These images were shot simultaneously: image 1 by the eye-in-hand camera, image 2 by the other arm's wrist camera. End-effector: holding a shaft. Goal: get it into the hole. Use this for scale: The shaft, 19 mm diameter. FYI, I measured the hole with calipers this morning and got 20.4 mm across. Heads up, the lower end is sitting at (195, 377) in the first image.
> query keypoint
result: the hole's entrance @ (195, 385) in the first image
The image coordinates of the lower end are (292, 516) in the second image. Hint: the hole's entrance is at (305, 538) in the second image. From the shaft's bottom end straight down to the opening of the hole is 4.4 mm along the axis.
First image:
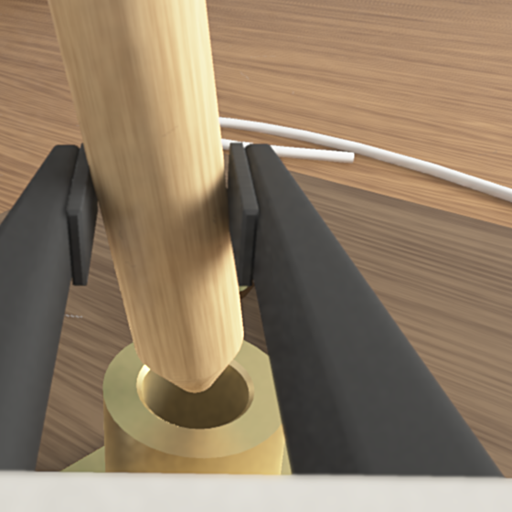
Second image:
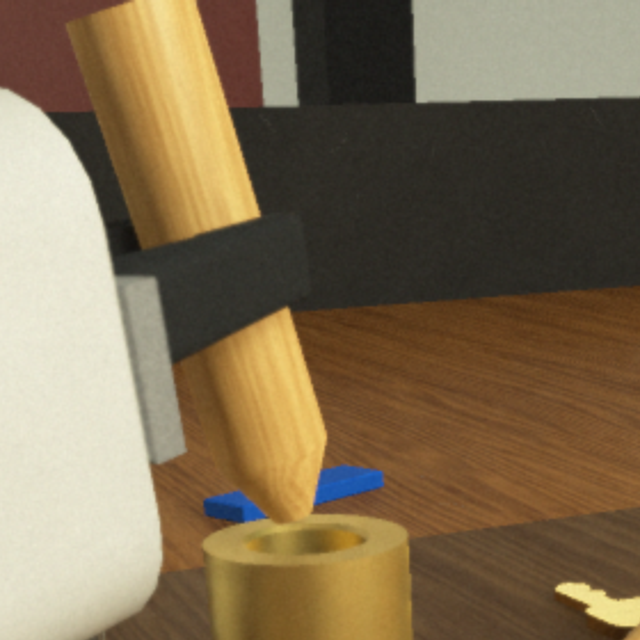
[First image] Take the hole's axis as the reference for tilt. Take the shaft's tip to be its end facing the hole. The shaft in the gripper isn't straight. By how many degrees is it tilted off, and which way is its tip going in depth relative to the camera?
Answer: 11°, tip away from the camera
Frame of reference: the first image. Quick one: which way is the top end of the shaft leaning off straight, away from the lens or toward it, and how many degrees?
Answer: Toward the lens, 11°
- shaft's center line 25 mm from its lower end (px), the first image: (177, 277)
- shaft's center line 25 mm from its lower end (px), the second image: (245, 369)
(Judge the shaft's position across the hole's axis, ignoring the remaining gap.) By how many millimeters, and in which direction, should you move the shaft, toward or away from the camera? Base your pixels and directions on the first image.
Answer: 3 mm away from the camera
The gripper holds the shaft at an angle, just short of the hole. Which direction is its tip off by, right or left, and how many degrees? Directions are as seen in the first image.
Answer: Right, 8 degrees
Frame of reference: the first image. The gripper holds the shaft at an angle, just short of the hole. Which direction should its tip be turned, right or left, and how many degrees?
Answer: Left, 8 degrees
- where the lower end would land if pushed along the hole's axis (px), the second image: (294, 542)
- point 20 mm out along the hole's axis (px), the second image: (297, 419)
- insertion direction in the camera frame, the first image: [0.00, 0.91, 0.42]
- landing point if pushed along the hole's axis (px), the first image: (194, 396)
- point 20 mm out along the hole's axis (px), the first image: (199, 296)
